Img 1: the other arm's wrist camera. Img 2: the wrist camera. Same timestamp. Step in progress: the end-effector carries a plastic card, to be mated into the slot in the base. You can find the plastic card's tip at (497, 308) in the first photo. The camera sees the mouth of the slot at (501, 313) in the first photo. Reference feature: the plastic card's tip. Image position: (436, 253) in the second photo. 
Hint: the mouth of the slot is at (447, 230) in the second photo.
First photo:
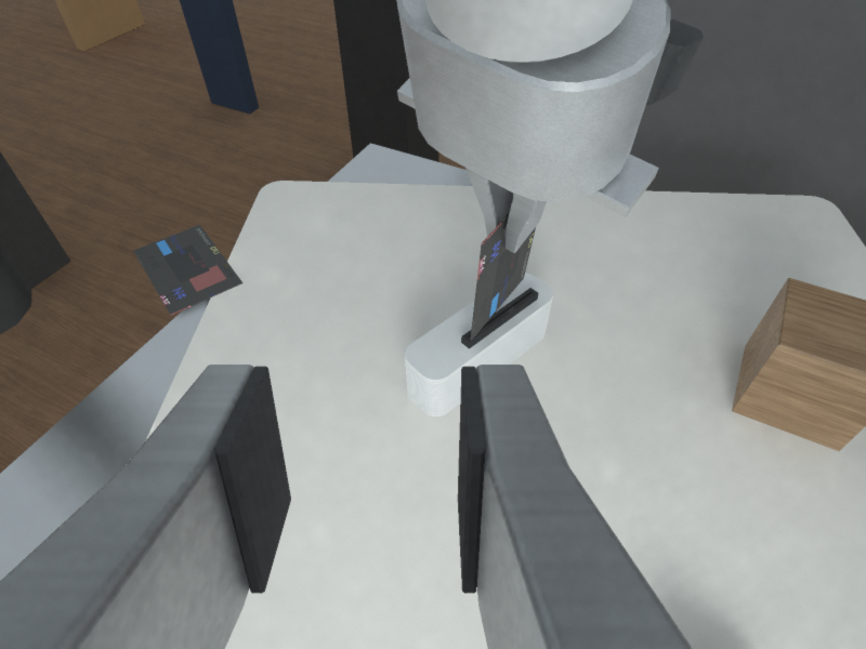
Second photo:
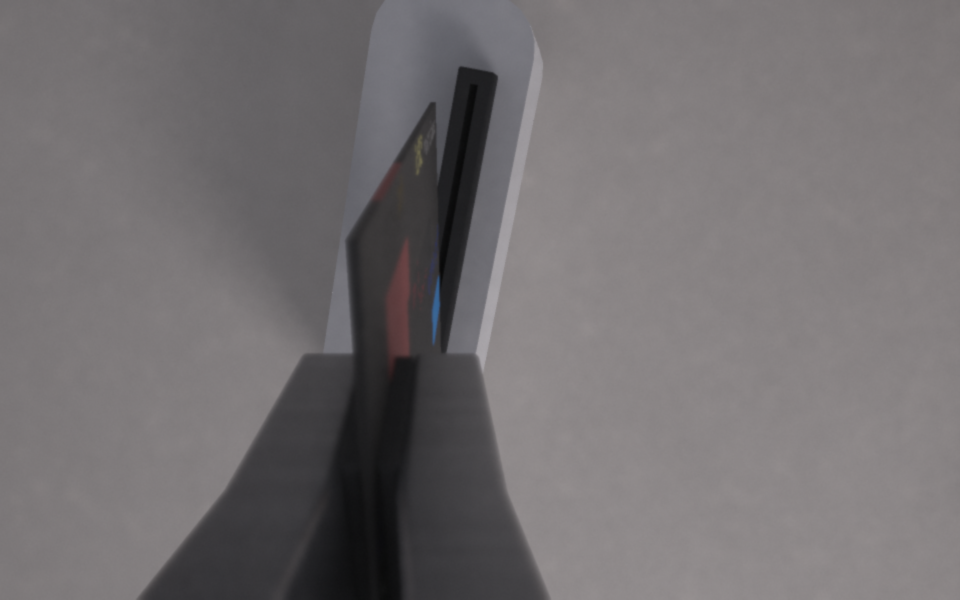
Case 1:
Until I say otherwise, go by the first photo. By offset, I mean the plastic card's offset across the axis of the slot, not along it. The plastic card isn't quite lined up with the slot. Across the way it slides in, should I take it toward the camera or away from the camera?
away
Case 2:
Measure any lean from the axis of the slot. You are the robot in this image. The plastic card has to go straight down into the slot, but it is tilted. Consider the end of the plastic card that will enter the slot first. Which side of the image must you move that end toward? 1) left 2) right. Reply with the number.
2
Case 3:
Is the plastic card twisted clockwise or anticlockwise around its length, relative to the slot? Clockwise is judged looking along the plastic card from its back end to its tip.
Anticlockwise
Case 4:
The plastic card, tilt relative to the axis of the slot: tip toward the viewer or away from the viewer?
Away
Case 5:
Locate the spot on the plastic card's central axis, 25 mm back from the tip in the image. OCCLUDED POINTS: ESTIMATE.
(502, 283)
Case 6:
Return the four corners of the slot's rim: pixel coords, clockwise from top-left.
(468, 335), (530, 291), (531, 293), (470, 337)
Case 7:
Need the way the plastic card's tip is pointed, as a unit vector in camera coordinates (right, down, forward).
[0.00, 0.51, 0.86]
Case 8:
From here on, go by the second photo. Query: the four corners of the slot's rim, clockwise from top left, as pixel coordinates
(469, 88), (477, 89), (427, 360), (420, 359)
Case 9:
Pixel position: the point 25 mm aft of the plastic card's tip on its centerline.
(427, 301)
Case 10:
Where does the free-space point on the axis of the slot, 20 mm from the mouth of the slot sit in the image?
(427, 243)
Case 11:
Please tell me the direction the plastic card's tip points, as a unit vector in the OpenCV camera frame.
[0.00, -0.35, 0.94]
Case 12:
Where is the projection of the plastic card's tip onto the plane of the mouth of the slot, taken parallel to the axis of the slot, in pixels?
(443, 248)
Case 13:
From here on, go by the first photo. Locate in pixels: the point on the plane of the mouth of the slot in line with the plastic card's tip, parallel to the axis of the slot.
(496, 316)
